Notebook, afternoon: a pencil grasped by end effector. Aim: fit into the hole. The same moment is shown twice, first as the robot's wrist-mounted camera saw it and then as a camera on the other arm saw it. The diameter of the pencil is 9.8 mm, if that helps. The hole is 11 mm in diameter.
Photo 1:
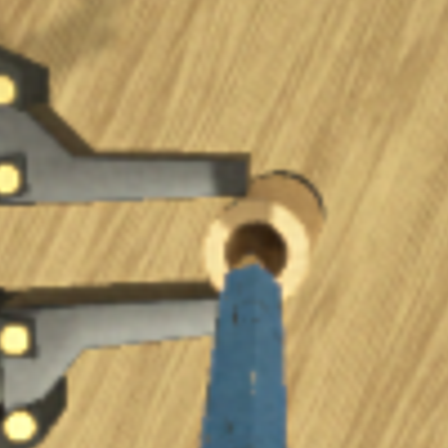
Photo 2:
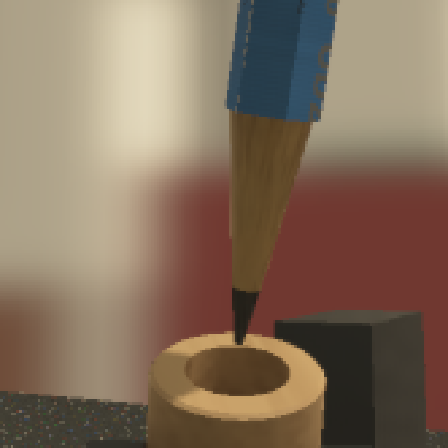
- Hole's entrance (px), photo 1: (256, 253)
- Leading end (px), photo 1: (251, 255)
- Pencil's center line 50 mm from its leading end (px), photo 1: (247, 350)
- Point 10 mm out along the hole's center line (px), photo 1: (250, 262)
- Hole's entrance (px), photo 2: (237, 369)
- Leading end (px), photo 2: (238, 342)
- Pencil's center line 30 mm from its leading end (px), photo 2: (281, 48)
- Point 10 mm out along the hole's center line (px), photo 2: (242, 276)
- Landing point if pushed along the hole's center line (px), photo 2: (236, 371)
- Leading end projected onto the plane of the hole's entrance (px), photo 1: (253, 253)

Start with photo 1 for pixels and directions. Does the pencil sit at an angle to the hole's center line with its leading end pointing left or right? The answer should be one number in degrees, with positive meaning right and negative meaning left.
-5

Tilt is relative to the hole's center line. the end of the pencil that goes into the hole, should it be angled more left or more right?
right

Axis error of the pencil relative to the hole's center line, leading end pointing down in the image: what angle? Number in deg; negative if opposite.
-5

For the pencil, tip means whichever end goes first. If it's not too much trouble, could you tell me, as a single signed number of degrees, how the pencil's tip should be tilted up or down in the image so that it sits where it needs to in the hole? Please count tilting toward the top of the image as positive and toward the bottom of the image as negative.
-5°

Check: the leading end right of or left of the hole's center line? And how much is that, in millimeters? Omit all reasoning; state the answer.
Left, 0.4 mm

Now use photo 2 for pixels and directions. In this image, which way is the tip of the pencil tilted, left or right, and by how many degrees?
Left, 5 degrees

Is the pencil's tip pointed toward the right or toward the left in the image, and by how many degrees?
Toward the left, 5°
